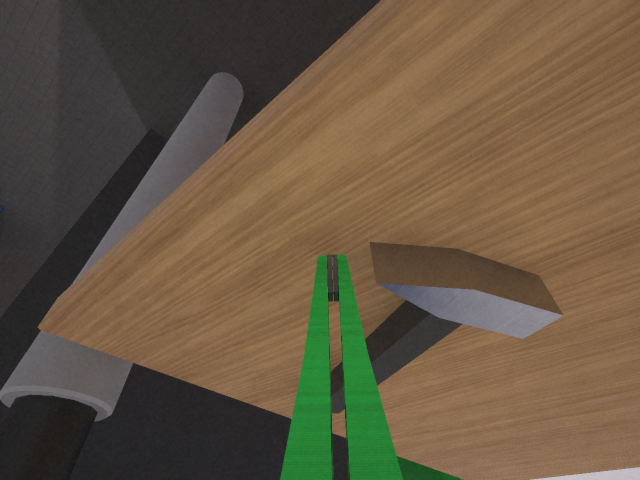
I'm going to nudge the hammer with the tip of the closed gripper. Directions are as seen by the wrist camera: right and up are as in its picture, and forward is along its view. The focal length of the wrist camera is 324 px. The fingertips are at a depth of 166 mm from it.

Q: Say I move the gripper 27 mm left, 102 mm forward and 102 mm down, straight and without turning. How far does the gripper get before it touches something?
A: All the way
